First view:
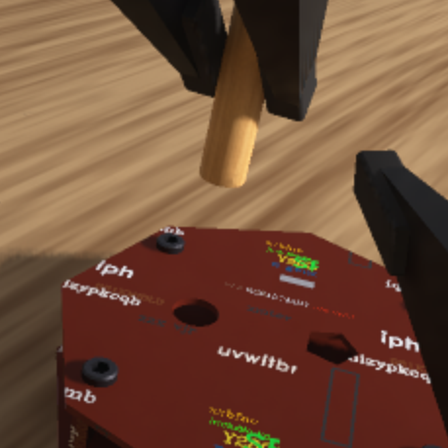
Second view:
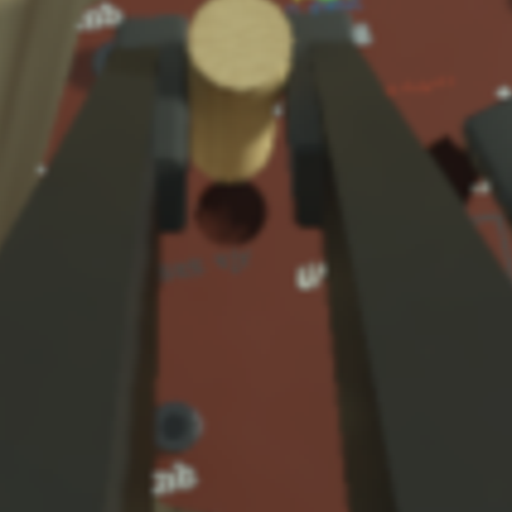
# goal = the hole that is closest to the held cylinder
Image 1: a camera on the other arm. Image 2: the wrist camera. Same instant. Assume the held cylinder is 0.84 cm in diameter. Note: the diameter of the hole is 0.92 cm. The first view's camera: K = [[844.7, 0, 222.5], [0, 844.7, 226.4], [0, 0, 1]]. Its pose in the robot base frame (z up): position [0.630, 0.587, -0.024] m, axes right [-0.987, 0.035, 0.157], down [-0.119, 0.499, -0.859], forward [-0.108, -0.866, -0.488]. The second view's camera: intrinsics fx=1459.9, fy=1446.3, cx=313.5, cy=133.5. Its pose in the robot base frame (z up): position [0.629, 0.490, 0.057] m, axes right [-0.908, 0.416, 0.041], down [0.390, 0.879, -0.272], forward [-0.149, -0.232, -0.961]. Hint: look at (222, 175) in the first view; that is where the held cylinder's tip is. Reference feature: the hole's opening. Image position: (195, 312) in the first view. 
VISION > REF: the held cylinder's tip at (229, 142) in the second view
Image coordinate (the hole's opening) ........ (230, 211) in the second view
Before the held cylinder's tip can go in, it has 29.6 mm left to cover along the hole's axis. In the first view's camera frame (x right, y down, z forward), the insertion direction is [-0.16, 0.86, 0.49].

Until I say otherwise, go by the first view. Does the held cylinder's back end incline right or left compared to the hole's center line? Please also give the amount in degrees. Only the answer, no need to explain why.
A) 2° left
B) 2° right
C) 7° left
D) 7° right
B
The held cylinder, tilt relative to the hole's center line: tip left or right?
left
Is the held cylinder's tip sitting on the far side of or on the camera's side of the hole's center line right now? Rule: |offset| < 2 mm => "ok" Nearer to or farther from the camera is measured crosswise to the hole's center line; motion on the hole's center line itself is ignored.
ok
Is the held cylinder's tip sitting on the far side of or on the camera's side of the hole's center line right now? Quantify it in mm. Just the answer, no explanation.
0.6 mm to the far side
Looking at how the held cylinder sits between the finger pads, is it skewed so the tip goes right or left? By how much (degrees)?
3° left
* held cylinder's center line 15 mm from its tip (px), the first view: (239, 98)
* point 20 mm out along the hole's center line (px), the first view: (211, 223)
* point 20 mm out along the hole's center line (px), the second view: (228, 171)
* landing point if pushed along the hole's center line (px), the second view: (232, 205)
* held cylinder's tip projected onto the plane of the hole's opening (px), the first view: (198, 310)
